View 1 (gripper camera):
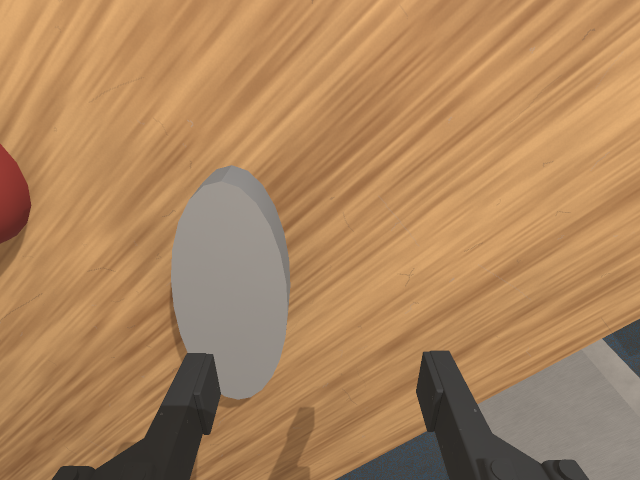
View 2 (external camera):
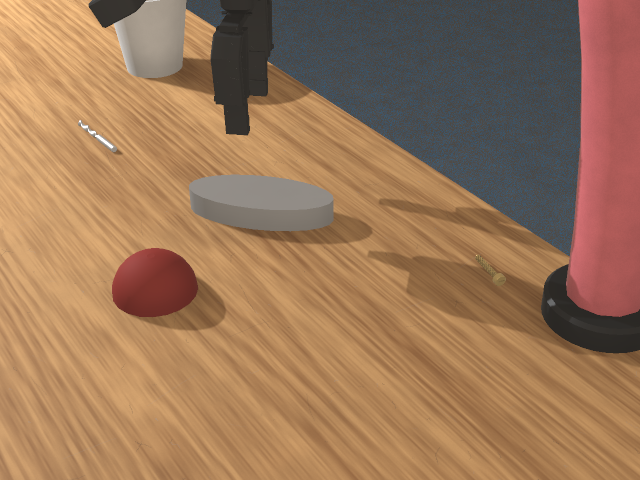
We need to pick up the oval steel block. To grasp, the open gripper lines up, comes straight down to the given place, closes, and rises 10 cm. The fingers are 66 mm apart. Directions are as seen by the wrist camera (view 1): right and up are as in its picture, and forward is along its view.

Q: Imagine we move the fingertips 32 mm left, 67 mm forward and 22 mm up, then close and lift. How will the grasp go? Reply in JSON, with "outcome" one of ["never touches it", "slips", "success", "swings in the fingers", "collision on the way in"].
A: {"outcome": "collision on the way in"}

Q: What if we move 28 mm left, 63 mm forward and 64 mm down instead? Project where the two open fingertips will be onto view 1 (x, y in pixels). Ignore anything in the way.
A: (197, 455) and (329, 453)
